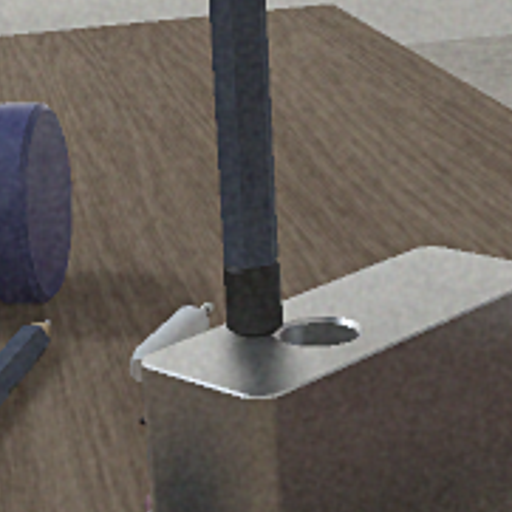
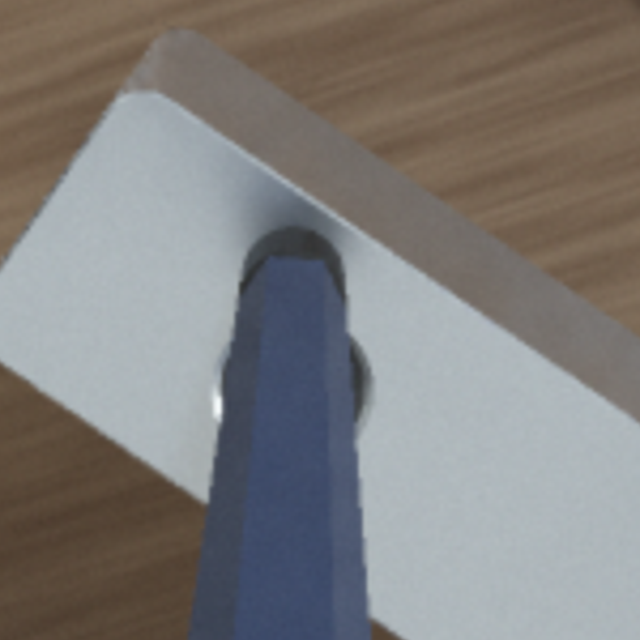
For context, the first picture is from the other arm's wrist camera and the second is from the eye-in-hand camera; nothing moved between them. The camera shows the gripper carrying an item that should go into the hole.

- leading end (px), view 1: (254, 330)
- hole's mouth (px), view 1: (318, 331)
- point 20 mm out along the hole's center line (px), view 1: (313, 222)
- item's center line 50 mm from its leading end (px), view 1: (240, 53)
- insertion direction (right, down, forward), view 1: [0.09, 0.96, 0.27]
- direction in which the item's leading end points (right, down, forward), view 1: [0.09, 0.96, 0.27]
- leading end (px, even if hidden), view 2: (293, 276)
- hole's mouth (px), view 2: (292, 390)
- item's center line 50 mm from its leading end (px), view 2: (288, 414)
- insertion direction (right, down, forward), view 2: [0.01, -0.03, 1.00]
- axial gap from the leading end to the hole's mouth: 0 mm
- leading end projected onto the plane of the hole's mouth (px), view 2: (293, 276)
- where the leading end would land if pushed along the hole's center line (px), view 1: (255, 330)
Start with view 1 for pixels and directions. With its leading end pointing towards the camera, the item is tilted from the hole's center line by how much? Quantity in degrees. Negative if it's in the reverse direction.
0
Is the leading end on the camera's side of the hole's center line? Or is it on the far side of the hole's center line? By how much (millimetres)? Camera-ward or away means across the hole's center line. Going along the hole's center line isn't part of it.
far side, 1 mm
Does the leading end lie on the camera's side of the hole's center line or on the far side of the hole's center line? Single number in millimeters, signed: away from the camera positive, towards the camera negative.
1
